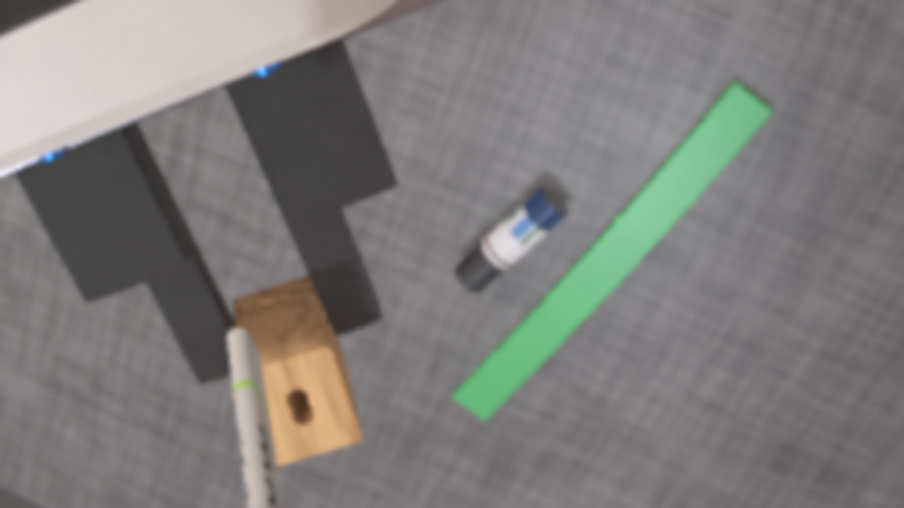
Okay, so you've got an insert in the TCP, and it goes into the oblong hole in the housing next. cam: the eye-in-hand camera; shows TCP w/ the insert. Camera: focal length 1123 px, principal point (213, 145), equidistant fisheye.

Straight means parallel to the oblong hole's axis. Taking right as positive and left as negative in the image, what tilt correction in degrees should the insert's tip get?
2°
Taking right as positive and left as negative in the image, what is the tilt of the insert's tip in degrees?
-2°
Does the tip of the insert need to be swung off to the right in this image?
Yes.
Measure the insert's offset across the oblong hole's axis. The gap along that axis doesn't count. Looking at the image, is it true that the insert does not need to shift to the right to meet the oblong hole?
No
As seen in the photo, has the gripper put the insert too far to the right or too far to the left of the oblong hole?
It has put it too far to the left.
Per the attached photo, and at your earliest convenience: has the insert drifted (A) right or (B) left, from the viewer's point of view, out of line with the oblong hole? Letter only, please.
B
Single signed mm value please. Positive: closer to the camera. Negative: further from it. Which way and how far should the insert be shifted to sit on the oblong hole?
-32
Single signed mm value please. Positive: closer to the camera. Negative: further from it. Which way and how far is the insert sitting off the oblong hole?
32
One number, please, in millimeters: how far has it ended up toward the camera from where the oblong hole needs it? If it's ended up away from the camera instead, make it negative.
+32 mm
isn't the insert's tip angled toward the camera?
yes
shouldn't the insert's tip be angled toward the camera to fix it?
no
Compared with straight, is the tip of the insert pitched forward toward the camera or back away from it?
The tip is pitched forward toward the camera.
